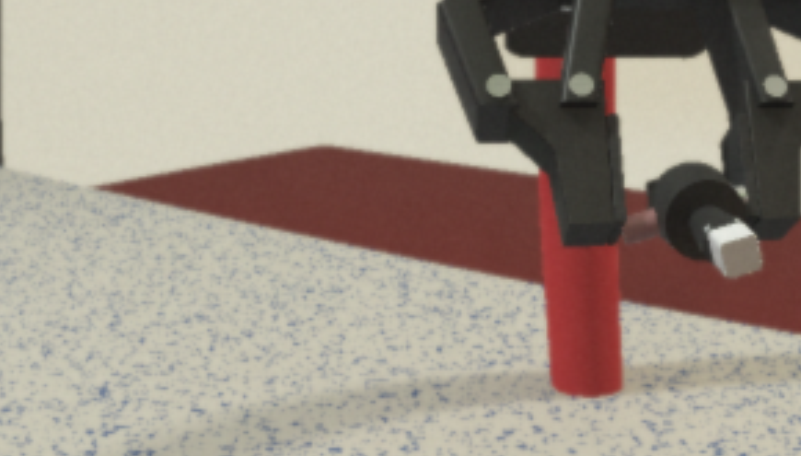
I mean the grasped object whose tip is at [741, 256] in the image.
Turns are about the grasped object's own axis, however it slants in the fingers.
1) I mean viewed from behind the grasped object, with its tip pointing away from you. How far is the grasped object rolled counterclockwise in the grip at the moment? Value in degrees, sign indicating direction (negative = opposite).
-15
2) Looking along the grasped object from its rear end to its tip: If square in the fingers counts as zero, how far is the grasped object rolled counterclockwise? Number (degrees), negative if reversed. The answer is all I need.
-15
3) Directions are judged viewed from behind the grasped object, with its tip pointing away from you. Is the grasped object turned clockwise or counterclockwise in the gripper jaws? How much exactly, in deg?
clockwise, 15 degrees
